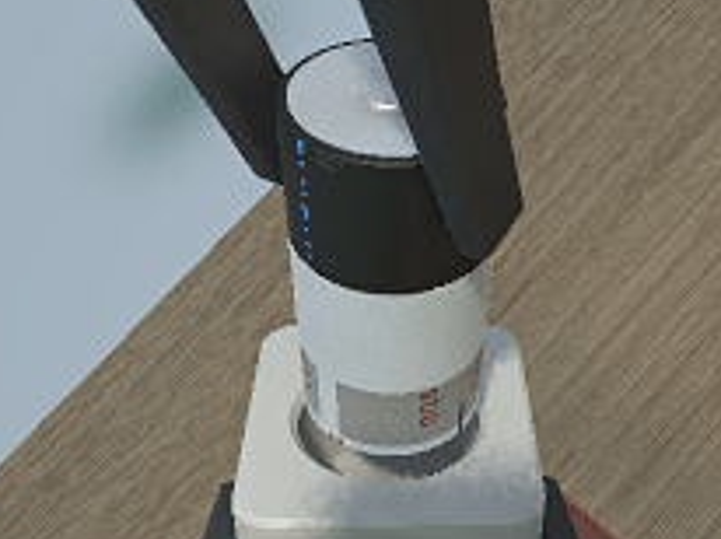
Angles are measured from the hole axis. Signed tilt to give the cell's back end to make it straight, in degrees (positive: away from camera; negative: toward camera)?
+11°
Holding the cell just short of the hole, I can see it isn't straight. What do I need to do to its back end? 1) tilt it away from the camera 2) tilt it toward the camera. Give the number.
1
